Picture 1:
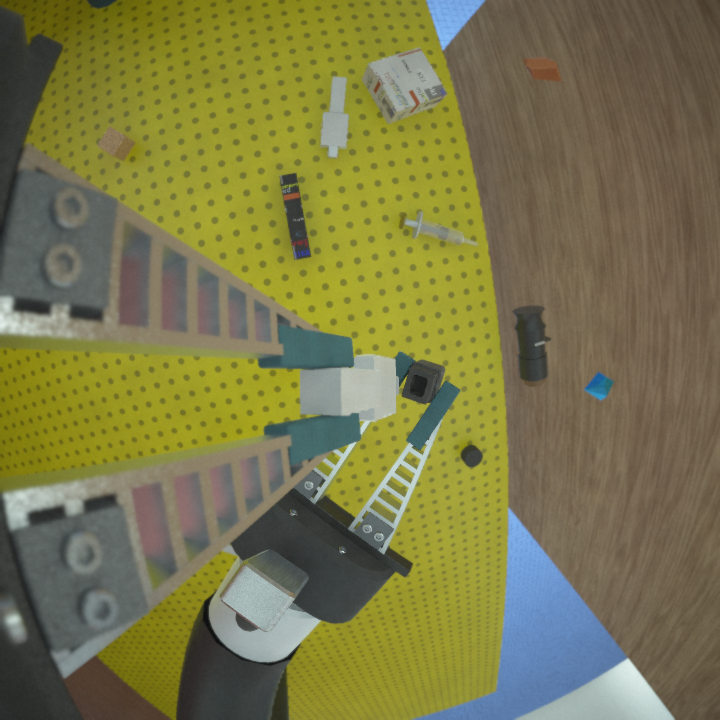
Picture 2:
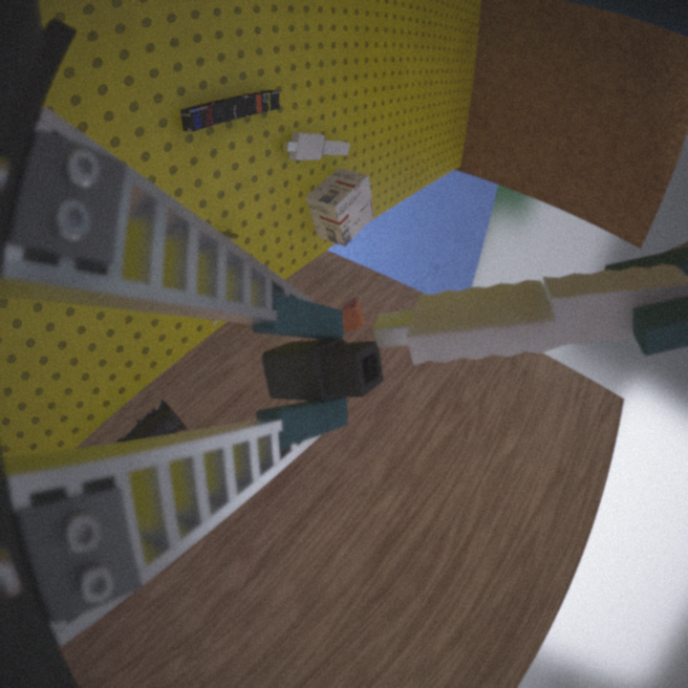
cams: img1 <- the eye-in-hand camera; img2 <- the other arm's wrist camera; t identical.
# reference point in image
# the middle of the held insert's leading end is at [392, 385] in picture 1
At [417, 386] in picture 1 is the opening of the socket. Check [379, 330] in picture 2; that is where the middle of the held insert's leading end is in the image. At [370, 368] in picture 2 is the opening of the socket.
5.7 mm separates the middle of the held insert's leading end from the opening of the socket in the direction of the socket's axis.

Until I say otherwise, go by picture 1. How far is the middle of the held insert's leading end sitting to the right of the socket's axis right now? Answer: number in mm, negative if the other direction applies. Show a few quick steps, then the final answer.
Tip at [392, 385], socket at [417, 386]
Gap along the axis ≈ 5.7 mm
Pushed straight in, it lands at [395, 384]
Its miss has a component of 23.0 px to the left
Scale that way ≈ 1.99 px/mm
Offset = 23.0 / 1.99 = 11.6 mm
Final answer: -11.6

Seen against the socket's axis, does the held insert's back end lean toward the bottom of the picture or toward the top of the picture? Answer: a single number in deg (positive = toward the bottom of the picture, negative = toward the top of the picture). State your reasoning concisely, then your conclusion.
Tip at [392, 385]
50 mm back along its center line: [359, 388]
If it were straight, that would be at [358, 404]
The difference has a component of 15.5 px toward the top of the picture
At about 2.76 px/mm, that's 15.5 / 2.76 = 5.6 mm
Its back end leans asin(5.6 / 50) = 6° that way, so its tip points toward the bottom of the picture
Final answer: -6

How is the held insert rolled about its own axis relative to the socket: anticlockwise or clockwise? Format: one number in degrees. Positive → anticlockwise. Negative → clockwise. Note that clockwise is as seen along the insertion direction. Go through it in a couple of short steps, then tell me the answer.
Across its tip, its midline runs from [392, 376] to [392, 394]
Matched to the socket, that would run from [395, 376] to [389, 394]
So it's rolled about 19° anticlockwise
Final answer: 19
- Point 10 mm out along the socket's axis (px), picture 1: [414, 388]
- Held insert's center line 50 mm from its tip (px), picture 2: [566, 309]
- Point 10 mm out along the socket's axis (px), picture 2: [402, 367]
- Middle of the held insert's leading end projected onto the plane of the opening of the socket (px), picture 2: [361, 332]
